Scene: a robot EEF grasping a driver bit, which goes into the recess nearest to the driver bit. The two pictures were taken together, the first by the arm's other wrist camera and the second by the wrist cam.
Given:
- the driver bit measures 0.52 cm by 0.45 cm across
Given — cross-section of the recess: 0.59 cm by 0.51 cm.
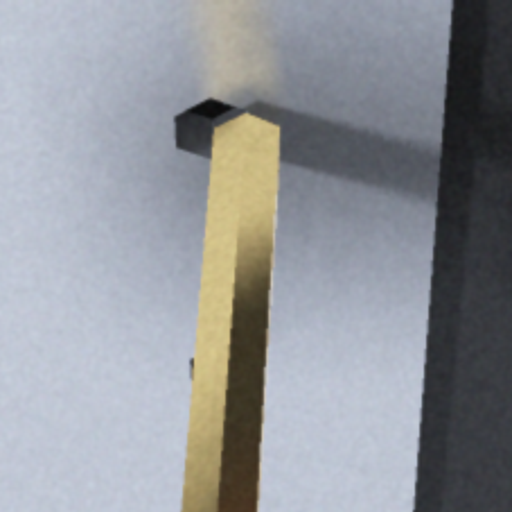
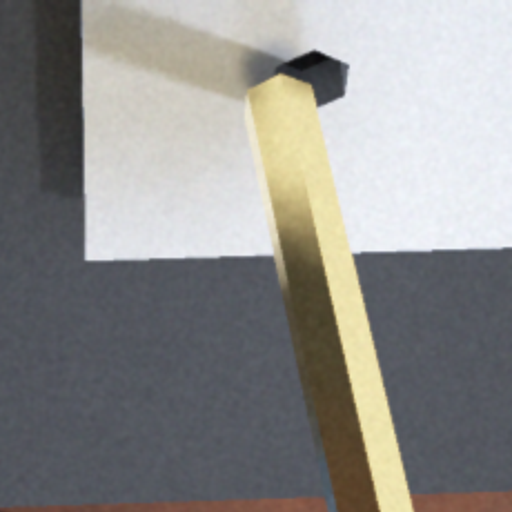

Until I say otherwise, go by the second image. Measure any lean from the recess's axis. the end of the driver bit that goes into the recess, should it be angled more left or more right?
right
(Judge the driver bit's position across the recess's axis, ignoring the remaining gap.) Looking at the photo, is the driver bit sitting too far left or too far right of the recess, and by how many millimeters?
Too far left, 2.5 mm
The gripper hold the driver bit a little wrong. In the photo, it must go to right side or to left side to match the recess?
Right side
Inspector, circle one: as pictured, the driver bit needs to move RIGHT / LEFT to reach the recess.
Right
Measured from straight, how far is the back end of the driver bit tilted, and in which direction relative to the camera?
2°, away from the camera
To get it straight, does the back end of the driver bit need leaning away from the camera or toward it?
Toward the camera
